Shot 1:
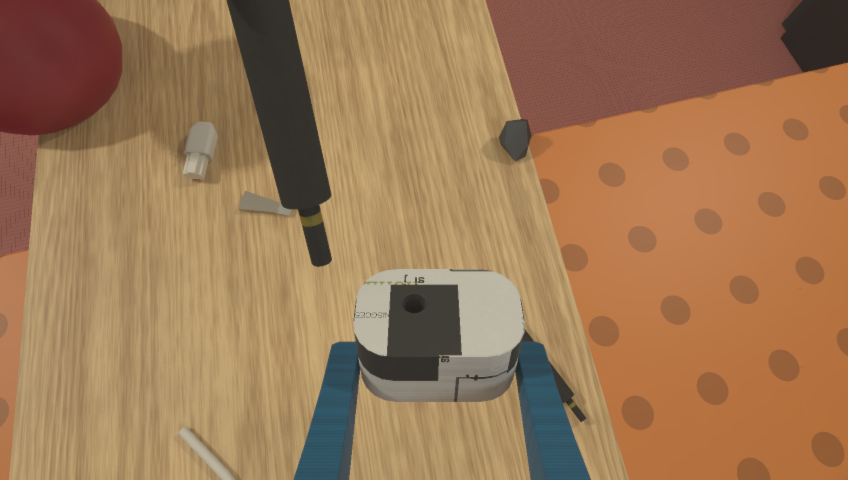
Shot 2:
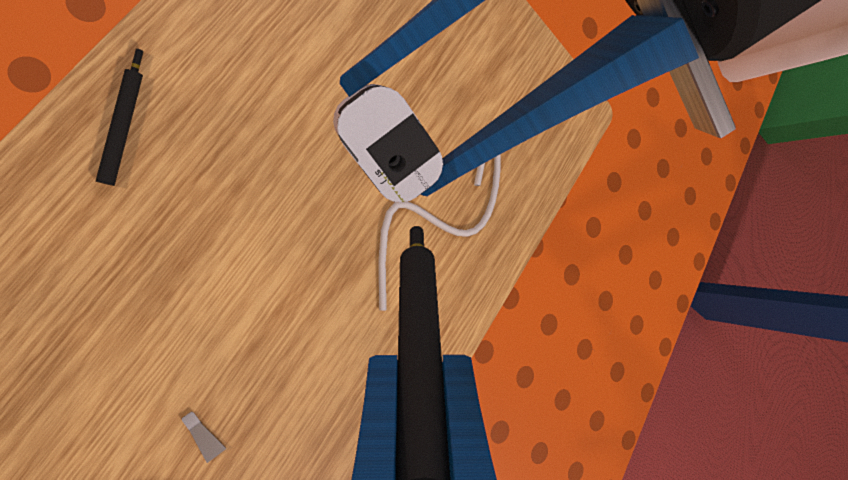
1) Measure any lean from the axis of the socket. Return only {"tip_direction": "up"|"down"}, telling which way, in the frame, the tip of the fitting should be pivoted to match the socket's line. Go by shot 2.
{"tip_direction": "down"}
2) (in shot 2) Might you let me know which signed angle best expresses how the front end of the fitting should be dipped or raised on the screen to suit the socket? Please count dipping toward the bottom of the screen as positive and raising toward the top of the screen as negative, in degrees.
+16°
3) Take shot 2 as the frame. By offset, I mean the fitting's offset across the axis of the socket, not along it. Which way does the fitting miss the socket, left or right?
right
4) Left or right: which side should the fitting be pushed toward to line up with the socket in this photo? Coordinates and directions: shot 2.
left
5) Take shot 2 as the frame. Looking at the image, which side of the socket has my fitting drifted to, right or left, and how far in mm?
Right, 4.8 mm
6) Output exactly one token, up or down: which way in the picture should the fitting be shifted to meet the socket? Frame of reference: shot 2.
up
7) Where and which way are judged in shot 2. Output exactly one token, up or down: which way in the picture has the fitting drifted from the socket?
down
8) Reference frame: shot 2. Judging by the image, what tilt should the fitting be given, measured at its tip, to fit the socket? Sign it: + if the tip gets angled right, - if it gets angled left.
-11°
